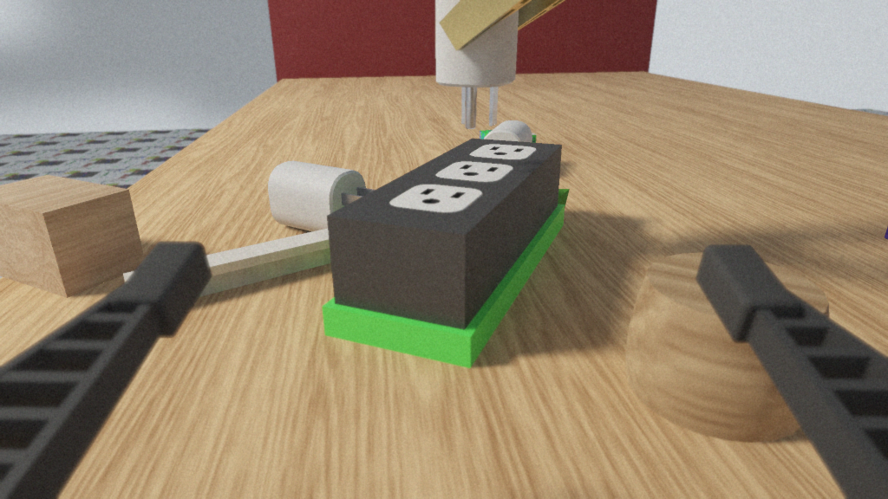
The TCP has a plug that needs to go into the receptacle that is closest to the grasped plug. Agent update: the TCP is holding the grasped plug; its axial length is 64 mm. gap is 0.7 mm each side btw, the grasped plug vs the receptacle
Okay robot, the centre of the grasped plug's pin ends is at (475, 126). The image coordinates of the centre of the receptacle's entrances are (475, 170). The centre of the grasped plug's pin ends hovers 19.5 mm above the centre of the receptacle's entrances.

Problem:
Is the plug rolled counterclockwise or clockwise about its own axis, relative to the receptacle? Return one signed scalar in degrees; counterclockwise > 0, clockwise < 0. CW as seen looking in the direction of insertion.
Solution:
0
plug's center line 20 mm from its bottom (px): (476, 77)
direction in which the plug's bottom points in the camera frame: [0.00, 0.92, 0.38]
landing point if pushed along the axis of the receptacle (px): (474, 170)
